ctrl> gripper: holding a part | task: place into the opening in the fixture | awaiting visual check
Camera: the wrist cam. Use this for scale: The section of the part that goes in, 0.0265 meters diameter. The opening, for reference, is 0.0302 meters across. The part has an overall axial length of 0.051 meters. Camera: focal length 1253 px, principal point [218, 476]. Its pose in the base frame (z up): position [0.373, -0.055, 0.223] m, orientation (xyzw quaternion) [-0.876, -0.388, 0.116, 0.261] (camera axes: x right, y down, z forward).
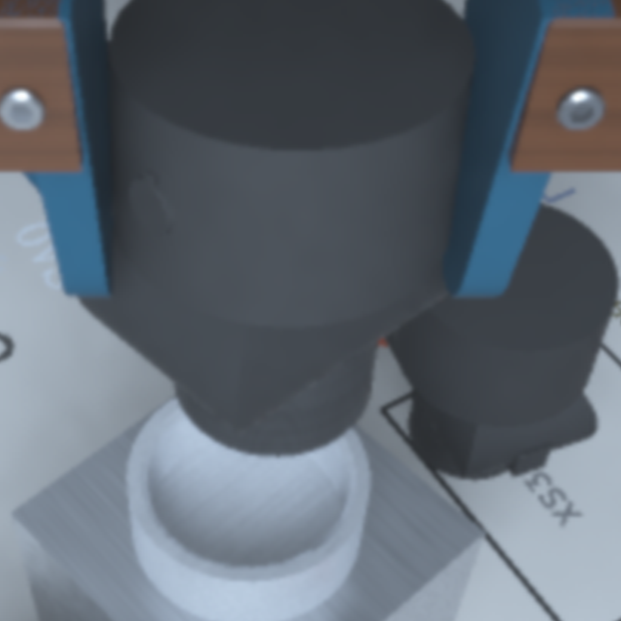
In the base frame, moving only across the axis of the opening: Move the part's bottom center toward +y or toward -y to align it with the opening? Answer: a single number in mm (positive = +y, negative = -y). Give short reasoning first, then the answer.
Move to the right ≈ -2.8 mm, along [0.71, 0.70, 0.00]
Move away from the viewer ≈ -0.3 mm, along [-0.70, 0.71, 0.00]
y: -2.8 × 0.7 + -0.3 × 0.71 = -2.2 mm
Answer: -2.2
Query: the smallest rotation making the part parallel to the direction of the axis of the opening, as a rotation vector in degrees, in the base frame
[5, 5, 0]
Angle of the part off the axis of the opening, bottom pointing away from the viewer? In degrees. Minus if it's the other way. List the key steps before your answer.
If it were straight, the part would be seen about 37° from end-on
It's seen about 44° from end-on
Its top leans 44 - 37 = 7° away from the viewer, so its bottom points toward the viewer
Answer: -7
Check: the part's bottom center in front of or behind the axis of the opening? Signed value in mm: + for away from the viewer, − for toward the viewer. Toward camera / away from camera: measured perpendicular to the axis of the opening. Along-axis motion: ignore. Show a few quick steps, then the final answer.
Bottom at [272, 386], opening at [248, 474]
Gap along the axis ≈ 21.4 mm
Pushed straight in, it lands at [266, 473]
Its miss has a component of 1.4 px away from the viewer
Scale that way ≈ 5.61 px/mm
Offset = 1.4 / 5.61 = 0.2 mm
Answer: 0.2
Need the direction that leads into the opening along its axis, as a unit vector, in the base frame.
[0.00, 0.00, -1.00]
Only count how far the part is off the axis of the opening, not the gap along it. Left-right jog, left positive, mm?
2.8 mm
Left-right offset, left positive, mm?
-2.8 mm
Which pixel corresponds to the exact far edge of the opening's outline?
[252, 393]
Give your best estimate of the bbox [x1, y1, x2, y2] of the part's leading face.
[179, 322, 365, 456]
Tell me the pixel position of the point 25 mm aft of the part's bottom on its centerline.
[280, 240]
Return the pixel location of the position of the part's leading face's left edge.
[179, 382]
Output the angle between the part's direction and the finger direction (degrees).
7°
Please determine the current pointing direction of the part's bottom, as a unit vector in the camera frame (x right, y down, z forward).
[-0.01, 0.64, 0.77]
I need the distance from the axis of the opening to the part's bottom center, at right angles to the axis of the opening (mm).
2.8 mm
